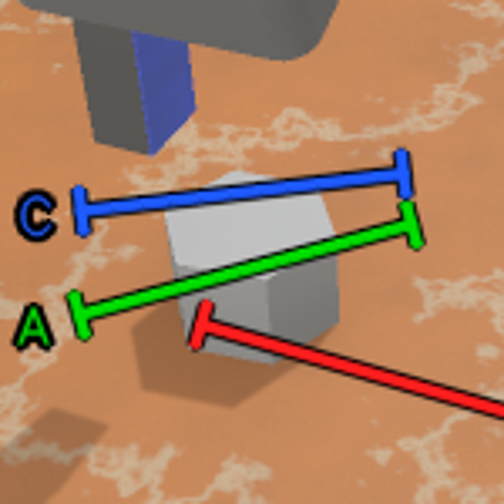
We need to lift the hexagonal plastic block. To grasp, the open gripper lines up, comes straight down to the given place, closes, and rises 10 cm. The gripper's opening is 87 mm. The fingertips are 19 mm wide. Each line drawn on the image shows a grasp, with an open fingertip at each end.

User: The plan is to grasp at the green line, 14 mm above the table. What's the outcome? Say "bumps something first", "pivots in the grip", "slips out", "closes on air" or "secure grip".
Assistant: secure grip
